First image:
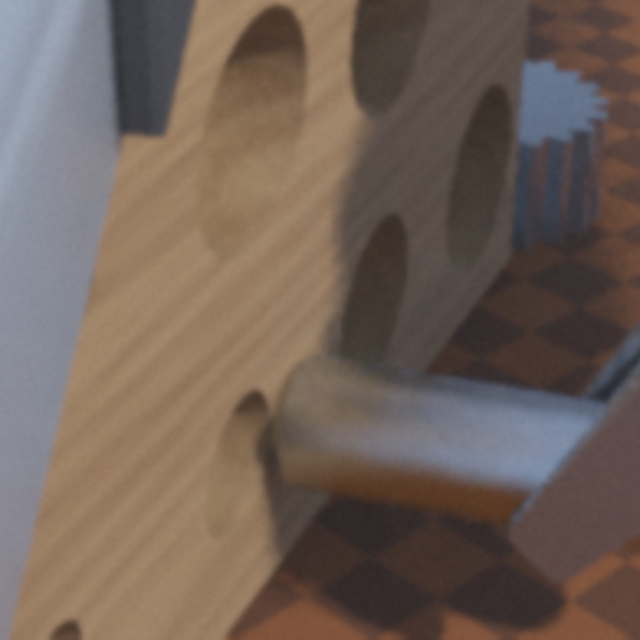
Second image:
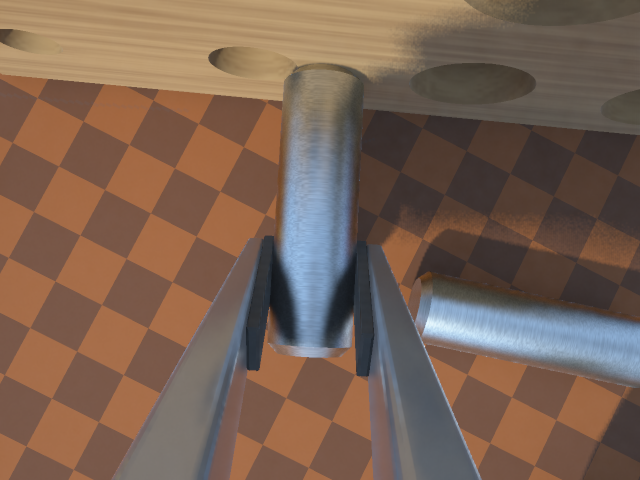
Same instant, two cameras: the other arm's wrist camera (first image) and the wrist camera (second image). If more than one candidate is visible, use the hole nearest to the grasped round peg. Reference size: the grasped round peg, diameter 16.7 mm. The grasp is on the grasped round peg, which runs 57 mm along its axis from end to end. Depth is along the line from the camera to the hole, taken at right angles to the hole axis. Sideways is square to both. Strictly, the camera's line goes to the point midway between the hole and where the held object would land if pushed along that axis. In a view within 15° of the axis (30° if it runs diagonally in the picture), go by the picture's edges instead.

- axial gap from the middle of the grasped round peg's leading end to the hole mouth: 0.6 mm
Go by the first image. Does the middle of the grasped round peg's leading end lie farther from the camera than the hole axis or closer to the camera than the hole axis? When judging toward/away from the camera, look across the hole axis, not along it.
farther
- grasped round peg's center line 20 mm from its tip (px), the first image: (433,443)
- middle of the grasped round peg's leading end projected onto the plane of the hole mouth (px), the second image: (324,74)
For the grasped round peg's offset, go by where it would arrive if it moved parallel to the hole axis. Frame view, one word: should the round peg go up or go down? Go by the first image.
down
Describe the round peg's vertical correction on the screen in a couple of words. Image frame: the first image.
Move it down
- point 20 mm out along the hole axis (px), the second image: (244,161)
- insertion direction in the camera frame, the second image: [0.08, -1.00, 0.05]
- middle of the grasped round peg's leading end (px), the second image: (324,76)
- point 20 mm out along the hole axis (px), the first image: (386,502)
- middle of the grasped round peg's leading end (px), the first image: (290,417)
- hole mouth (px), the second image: (253,64)
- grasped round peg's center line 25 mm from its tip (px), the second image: (317,195)
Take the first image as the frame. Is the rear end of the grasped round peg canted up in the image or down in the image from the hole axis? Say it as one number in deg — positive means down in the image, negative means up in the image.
-4
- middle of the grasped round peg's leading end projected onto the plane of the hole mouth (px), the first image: (286,416)
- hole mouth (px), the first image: (238,463)
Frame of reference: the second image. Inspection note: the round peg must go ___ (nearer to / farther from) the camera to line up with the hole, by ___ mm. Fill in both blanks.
Nearer to, 1.0 mm
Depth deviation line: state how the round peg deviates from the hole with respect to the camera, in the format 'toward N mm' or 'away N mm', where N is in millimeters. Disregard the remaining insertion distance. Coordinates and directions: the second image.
away 1.0 mm
